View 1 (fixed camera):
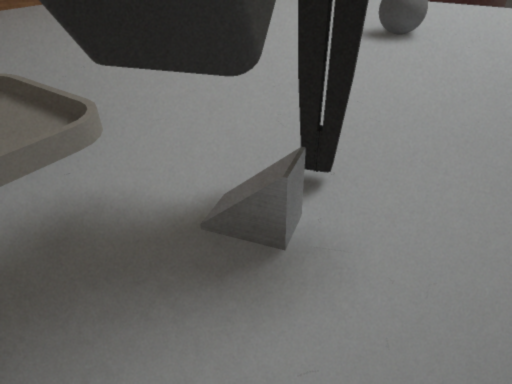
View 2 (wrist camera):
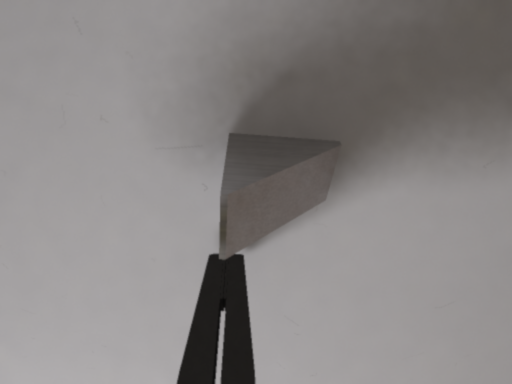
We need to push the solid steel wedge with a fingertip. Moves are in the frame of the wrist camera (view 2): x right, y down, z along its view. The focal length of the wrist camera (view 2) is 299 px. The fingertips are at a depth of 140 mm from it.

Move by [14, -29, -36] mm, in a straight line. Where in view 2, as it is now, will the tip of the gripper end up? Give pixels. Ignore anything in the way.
[257, 198]

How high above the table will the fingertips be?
19 mm

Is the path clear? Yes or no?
No
